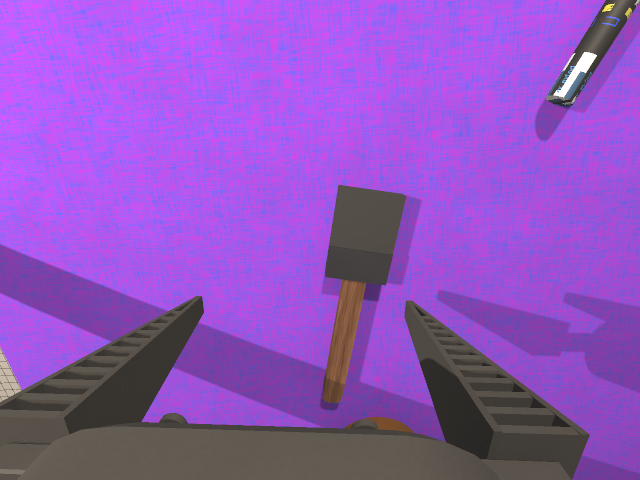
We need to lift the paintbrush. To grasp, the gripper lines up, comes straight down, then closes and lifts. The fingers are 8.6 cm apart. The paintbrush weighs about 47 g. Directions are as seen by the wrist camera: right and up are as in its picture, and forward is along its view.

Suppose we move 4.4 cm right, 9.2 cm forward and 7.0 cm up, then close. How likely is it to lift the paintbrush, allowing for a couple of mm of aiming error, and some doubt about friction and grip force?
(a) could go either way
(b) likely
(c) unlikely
c

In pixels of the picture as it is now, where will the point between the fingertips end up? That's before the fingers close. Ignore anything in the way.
[370, 182]

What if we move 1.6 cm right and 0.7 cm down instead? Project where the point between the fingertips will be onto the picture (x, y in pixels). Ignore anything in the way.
[339, 323]

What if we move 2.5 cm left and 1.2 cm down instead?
[244, 334]

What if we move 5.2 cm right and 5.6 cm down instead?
[426, 437]

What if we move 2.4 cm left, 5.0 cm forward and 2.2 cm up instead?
[266, 250]

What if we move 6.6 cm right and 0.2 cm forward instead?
[456, 305]

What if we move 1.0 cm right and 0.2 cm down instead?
[327, 310]

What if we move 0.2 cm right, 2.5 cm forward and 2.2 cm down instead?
[309, 338]
